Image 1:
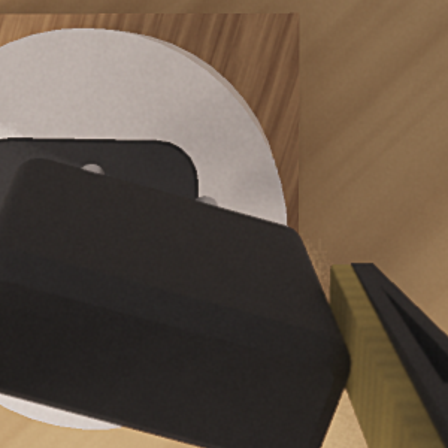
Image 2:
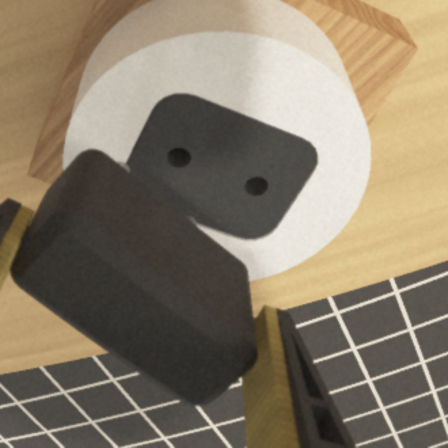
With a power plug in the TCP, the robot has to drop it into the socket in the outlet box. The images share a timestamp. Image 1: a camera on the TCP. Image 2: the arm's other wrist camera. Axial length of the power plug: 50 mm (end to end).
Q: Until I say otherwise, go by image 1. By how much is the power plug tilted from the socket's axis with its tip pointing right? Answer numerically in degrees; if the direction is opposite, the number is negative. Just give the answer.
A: -6
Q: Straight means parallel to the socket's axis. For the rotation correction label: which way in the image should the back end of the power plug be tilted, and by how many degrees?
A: Left, 6°
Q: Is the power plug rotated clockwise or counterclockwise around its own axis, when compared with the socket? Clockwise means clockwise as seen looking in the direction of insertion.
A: Clockwise
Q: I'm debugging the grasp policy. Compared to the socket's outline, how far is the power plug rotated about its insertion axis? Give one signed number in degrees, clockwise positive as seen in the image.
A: 17°
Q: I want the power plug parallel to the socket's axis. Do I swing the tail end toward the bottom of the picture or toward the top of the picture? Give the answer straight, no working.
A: Up
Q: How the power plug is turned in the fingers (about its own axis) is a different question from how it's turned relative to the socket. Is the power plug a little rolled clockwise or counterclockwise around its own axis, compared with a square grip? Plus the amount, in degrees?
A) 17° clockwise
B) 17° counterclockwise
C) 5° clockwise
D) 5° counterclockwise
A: A
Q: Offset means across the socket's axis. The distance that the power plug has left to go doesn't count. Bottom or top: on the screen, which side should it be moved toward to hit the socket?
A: bottom
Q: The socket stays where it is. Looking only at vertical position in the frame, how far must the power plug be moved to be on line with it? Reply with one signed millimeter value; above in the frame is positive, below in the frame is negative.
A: -8.0 mm
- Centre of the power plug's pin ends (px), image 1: (148, 191)
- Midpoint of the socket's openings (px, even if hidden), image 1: (83, 230)
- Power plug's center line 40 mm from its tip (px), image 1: (149, 323)
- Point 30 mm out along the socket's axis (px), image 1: (41, 279)
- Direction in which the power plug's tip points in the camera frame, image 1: [0.03, -0.23, 0.97]
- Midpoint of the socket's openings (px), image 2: (218, 172)
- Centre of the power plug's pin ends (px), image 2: (153, 197)
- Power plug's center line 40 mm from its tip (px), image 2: (139, 292)
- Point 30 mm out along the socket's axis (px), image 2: (223, 264)
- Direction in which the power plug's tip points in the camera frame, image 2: [0.00, -0.25, 0.97]
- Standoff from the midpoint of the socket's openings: 5.8 mm
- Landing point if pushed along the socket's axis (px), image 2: (154, 181)
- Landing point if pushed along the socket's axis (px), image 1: (152, 185)
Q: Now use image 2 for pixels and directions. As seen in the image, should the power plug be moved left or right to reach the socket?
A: Right
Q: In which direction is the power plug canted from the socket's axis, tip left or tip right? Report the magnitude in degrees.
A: Right, 1°
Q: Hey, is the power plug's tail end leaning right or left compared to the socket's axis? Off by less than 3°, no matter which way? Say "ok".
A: ok
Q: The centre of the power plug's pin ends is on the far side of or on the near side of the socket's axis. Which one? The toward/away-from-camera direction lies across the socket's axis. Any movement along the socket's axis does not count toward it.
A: Far side
